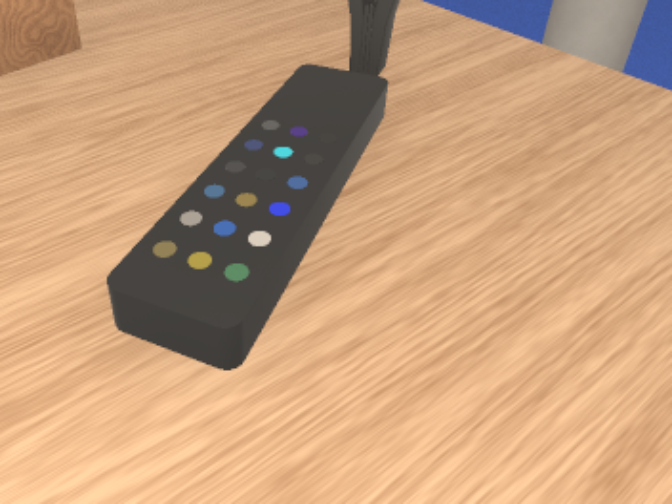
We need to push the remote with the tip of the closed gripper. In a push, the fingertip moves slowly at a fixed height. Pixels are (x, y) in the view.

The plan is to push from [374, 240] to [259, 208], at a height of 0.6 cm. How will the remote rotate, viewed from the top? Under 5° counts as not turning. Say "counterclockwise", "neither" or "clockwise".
clockwise
